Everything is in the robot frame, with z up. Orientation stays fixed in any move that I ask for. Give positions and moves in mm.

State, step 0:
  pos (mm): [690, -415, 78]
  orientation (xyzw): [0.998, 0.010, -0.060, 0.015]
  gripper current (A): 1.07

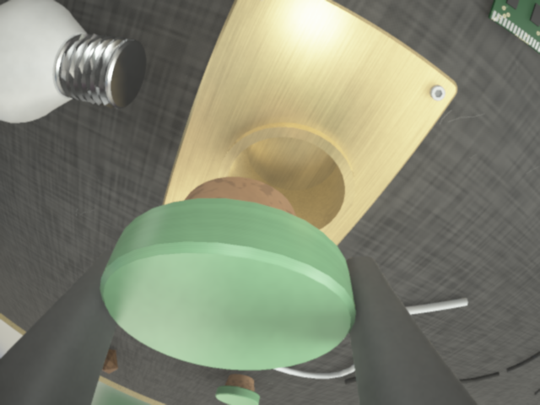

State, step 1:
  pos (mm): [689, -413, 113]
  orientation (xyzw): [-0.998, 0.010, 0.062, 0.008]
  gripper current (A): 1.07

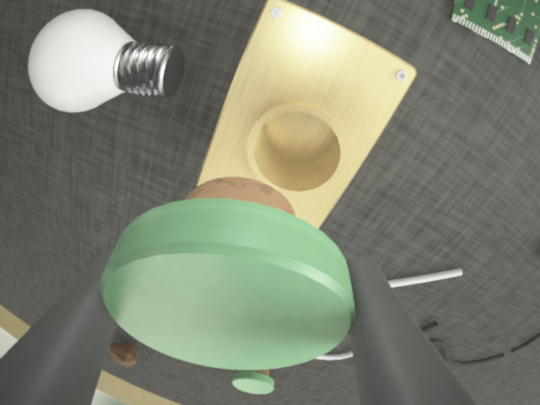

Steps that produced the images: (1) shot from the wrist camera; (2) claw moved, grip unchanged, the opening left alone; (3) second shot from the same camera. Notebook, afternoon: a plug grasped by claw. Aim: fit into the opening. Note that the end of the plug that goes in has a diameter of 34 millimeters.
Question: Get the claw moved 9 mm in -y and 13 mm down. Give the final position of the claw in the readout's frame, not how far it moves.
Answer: [689, -422, 100]
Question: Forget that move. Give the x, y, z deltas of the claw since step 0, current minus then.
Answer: [-1, 2, 35]
